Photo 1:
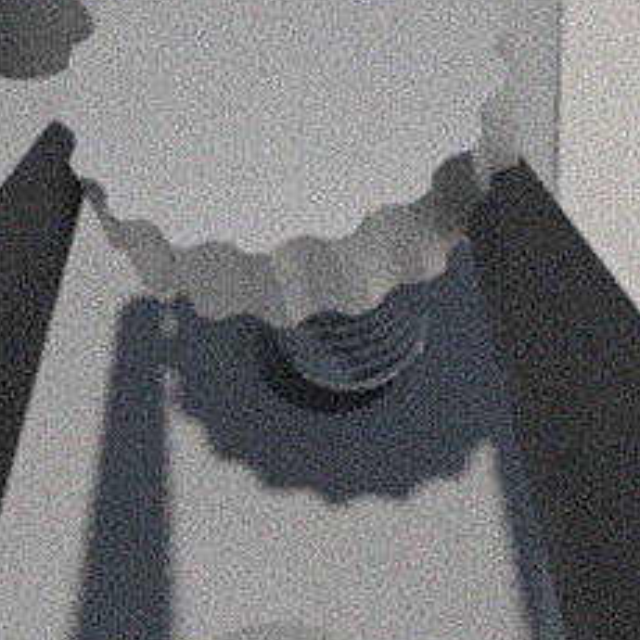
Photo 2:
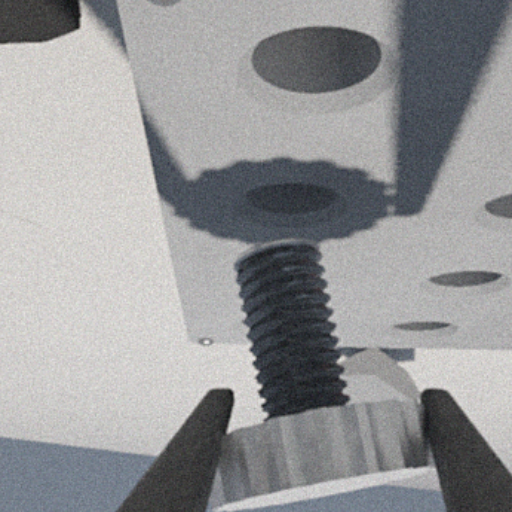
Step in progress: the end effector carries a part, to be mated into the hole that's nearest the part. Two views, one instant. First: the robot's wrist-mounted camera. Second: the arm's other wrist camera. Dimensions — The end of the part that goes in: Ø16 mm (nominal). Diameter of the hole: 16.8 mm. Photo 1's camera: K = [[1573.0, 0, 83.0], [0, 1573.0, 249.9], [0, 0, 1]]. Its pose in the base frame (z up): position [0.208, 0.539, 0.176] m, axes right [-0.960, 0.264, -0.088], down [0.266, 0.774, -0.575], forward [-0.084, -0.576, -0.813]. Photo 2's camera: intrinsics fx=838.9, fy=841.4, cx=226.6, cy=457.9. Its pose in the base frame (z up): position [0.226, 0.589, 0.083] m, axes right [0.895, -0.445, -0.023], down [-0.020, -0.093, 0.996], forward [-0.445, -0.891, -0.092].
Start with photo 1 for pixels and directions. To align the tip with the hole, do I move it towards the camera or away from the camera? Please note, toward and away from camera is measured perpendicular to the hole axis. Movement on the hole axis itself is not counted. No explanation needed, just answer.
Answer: away
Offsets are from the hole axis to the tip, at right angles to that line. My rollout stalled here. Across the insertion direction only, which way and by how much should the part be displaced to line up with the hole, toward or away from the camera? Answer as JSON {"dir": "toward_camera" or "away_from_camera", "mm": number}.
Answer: {"dir": "away_from_camera", "mm": 4.8}
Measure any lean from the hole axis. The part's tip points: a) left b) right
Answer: b
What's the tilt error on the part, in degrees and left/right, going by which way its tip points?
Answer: 12° right
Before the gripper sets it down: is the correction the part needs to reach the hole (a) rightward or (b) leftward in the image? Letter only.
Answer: b
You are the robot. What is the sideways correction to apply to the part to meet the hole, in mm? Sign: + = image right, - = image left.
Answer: -2.7 mm
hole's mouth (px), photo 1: (328, 340)
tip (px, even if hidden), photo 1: (354, 327)
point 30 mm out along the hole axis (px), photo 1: (339, 176)
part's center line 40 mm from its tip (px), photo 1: (280, 81)
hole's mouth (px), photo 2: (291, 207)
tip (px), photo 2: (276, 254)
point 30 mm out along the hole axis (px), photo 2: (288, 369)
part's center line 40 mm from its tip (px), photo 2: (320, 478)
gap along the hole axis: 10.5 mm
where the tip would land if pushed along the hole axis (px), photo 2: (277, 196)
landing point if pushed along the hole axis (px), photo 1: (349, 378)
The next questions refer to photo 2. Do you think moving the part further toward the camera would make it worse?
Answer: Yes
